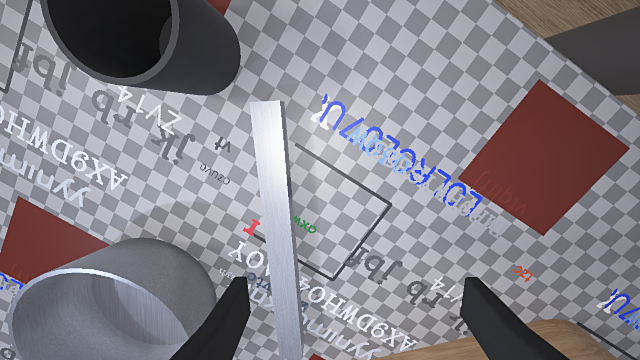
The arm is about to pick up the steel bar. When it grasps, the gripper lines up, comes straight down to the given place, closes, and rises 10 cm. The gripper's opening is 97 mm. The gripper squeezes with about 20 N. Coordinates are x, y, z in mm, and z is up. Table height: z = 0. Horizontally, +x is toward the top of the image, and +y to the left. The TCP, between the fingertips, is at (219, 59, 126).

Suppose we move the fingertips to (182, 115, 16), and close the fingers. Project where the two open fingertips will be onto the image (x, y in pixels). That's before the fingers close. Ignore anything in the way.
(229, 244) and (333, 244)

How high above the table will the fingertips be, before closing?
16 mm

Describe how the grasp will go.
It's held firmly, and lifts cleanly.

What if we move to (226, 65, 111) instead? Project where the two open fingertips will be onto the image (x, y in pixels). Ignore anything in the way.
(245, 262) and (437, 262)
